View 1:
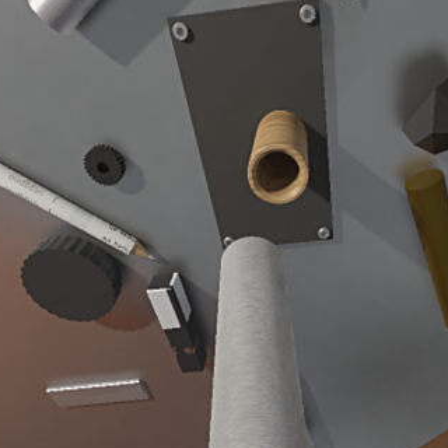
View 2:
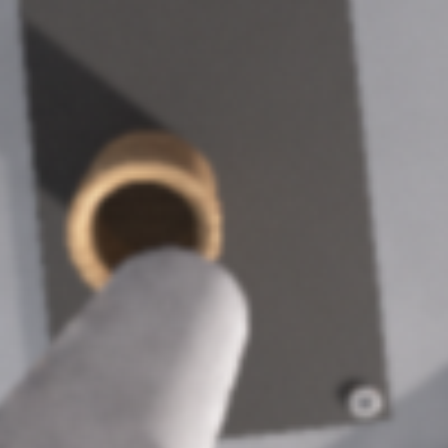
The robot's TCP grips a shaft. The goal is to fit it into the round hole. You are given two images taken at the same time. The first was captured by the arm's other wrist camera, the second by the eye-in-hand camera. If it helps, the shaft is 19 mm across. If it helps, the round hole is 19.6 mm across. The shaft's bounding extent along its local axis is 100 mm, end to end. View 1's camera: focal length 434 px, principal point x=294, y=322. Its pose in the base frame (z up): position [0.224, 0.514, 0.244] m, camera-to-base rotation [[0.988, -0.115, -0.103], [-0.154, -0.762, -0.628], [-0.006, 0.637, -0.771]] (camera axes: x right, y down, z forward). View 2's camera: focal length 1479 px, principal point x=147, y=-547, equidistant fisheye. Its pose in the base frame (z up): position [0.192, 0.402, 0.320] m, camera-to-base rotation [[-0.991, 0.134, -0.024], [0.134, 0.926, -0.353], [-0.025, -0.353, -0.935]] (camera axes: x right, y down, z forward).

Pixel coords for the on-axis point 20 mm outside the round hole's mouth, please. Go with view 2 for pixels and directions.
x=139, y=253
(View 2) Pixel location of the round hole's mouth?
x=143, y=233
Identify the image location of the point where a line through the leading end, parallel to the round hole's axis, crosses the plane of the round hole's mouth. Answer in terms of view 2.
x=175, y=231
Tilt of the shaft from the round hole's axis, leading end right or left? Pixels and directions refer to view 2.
right
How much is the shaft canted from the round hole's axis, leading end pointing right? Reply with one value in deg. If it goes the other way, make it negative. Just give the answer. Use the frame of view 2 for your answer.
6
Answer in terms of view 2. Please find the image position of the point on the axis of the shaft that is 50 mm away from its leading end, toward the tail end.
x=113, y=423
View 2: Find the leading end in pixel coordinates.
x=171, y=319
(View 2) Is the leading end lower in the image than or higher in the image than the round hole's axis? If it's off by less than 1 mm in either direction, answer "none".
none
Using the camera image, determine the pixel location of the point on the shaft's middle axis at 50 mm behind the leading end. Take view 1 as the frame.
x=256, y=387
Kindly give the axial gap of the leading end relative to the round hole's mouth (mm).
71 mm
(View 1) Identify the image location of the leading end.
x=252, y=264
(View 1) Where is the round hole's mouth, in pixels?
x=278, y=175
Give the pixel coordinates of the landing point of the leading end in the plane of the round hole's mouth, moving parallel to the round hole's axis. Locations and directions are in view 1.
x=265, y=176
